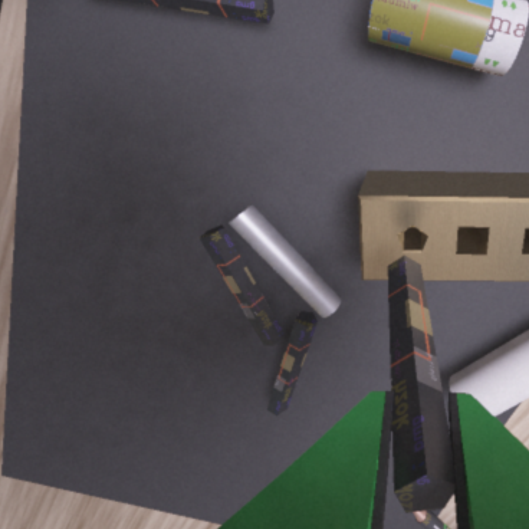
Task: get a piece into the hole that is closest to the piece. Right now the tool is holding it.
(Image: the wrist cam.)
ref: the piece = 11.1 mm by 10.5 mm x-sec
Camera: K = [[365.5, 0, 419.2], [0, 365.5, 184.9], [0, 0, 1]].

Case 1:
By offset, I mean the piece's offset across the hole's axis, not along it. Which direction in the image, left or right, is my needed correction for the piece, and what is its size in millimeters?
Right, 2.7 mm
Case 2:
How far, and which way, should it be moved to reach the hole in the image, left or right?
2.7 mm right
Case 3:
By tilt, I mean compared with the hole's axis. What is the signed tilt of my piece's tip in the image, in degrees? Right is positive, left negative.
-5°
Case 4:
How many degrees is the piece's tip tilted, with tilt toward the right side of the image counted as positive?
-5°
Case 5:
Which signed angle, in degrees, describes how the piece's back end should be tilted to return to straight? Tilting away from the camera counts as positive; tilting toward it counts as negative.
-2°
